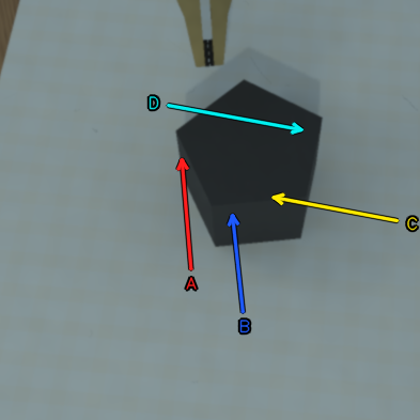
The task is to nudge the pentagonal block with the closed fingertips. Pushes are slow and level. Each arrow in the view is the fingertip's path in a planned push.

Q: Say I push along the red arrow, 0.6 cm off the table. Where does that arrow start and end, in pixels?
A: From (191, 268) to (182, 160)

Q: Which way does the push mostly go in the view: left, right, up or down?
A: up

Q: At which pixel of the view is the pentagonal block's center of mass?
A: (252, 168)

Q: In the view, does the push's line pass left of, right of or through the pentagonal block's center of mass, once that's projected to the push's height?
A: Left of it

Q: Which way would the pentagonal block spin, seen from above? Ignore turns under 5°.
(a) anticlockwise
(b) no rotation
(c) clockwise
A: c
